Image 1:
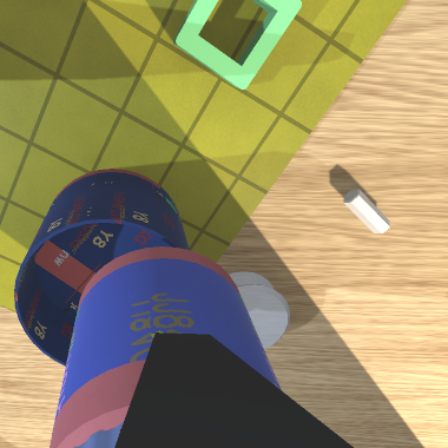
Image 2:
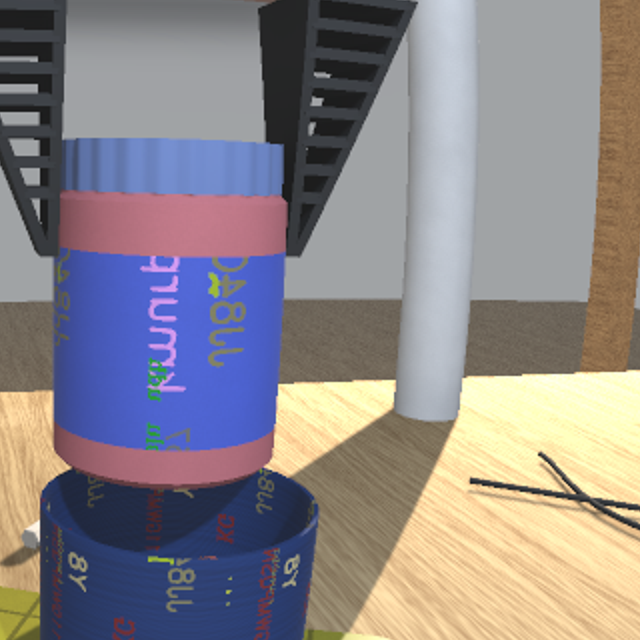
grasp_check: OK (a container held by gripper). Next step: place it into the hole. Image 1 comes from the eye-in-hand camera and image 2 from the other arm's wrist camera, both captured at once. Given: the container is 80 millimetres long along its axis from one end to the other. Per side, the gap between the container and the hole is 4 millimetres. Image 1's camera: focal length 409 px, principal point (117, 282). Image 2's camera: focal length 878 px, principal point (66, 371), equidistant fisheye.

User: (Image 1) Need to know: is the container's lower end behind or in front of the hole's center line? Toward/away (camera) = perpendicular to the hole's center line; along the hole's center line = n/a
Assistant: behind
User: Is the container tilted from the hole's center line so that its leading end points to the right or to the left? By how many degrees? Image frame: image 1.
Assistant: 0°
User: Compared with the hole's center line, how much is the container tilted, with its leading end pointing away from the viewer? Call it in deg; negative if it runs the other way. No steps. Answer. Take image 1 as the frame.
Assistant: 0
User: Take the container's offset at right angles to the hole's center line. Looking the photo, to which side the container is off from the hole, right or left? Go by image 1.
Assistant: Right
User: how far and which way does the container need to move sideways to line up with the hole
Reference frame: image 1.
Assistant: 18.7 mm left
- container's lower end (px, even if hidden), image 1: (159, 317)
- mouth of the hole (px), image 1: (107, 306)
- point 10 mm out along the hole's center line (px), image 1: (105, 322)
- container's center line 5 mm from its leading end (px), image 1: (159, 326)
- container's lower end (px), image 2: (162, 452)
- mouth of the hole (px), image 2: (179, 498)
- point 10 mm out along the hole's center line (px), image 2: (181, 460)
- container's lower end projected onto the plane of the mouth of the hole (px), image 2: (162, 472)
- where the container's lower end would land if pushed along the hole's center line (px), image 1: (158, 308)
